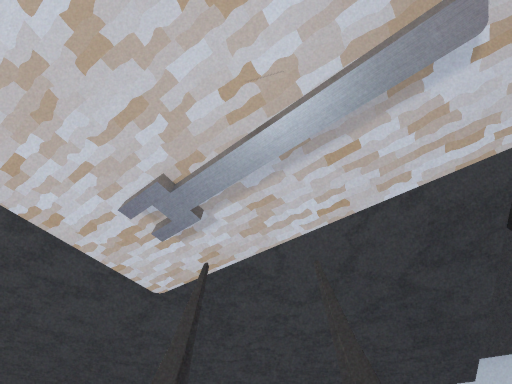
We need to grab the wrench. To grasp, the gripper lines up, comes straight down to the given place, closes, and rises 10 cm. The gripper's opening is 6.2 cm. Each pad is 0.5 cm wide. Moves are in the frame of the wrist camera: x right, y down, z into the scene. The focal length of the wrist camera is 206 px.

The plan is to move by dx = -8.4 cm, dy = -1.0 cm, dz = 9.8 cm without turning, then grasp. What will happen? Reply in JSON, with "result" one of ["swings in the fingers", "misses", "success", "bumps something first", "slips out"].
{"result": "swings in the fingers"}

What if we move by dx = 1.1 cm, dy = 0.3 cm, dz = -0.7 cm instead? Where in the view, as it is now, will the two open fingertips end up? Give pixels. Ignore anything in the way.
[225, 274] and [338, 272]

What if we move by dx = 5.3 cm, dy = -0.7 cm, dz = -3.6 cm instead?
[315, 278] and [467, 275]
